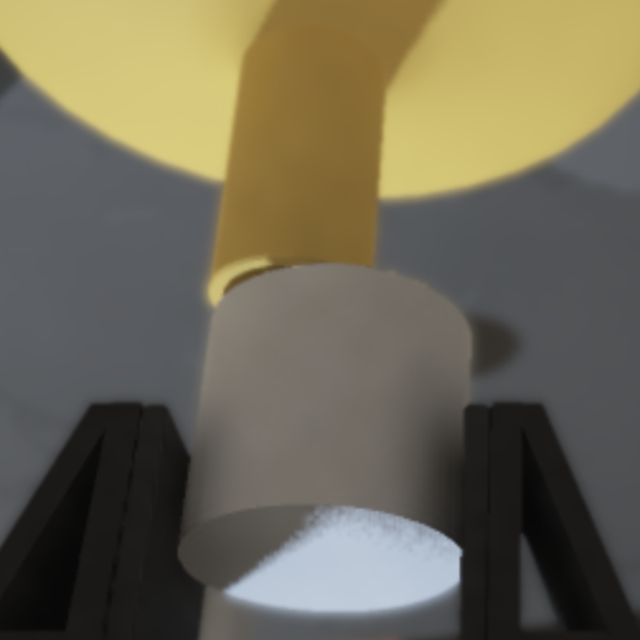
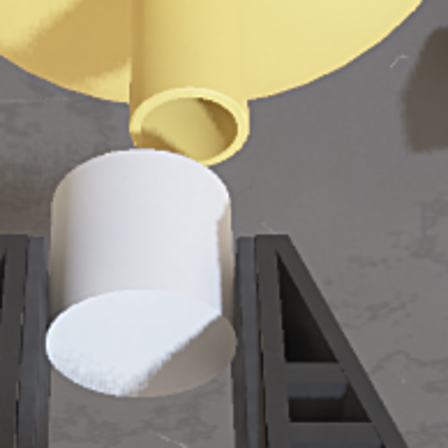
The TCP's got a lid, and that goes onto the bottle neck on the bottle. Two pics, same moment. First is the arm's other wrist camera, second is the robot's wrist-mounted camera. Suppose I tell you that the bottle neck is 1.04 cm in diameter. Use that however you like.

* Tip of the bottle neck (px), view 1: (290,301)
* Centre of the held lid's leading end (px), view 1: (342,331)
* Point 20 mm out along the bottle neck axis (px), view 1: (258,603)
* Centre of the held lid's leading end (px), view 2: (141,205)
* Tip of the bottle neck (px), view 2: (189,130)
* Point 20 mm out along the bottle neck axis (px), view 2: (194,321)
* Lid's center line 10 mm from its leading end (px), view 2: (141,299)
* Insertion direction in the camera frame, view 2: [-0.01, -0.76, 0.64]
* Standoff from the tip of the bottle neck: 4.8 mm
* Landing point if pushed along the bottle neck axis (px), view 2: (141,163)
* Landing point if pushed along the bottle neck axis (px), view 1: (348,264)

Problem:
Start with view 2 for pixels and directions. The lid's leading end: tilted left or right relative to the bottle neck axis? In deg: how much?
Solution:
0°

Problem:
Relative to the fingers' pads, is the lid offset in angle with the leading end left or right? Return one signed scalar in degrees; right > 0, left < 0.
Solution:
0

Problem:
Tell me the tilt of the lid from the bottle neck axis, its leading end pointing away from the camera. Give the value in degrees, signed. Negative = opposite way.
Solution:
0

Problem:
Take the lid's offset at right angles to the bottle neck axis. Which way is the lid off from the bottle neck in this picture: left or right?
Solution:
left

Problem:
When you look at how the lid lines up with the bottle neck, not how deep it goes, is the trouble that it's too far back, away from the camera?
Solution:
Yes

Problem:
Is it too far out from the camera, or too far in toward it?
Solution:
Too far out from the camera, 4.3 mm.
